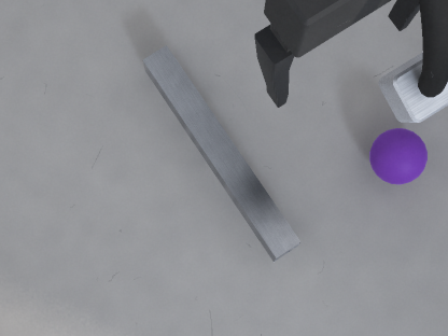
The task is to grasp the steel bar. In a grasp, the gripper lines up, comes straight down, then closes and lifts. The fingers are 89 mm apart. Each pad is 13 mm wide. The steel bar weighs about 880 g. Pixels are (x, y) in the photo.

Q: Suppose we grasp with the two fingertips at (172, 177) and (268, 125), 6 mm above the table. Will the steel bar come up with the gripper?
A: Yes.
